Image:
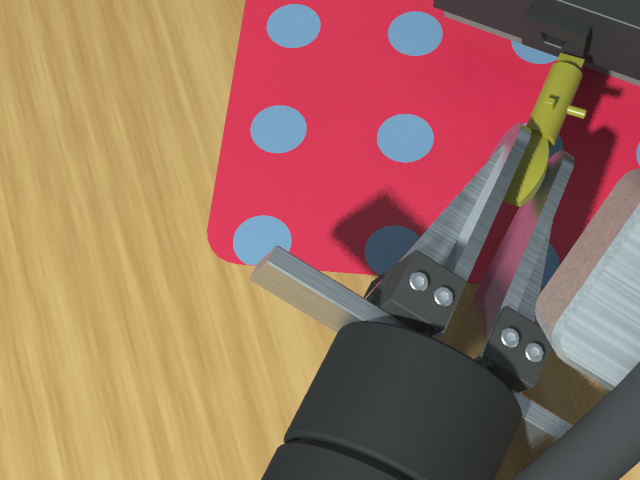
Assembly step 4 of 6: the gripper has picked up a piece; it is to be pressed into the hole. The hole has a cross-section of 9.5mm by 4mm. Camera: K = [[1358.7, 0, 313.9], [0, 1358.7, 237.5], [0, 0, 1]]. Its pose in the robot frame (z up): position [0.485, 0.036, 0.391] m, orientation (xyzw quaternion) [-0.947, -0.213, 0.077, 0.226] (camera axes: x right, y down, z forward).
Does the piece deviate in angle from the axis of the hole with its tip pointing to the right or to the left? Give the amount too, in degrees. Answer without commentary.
2° left
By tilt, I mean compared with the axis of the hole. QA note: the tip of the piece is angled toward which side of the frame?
Left
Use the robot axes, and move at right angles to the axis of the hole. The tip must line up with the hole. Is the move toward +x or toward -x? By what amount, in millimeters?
7.6 mm -x
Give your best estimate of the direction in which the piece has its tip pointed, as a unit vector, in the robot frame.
[-0.04, 1.00, 0.00]
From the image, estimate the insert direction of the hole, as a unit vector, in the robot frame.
[0.00, 1.00, 0.00]
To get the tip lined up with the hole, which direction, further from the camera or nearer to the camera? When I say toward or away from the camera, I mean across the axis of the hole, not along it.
nearer
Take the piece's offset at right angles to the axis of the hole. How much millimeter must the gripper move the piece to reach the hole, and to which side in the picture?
7.9 mm to the left
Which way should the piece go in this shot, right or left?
It should go left.
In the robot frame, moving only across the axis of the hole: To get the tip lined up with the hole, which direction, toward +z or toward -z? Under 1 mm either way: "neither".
+z
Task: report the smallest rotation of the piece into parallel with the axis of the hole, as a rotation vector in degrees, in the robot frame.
[0, 0, -2]
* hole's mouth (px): [553, 41]
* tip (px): [572, 58]
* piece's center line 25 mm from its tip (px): [546, 120]
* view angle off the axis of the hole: 55°
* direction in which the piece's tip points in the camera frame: [0.40, -0.82, 0.41]
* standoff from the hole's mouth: 2.2 mm
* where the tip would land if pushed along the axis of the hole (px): [574, 53]
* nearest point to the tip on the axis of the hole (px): [550, 46]
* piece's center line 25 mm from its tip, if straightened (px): [542, 119]
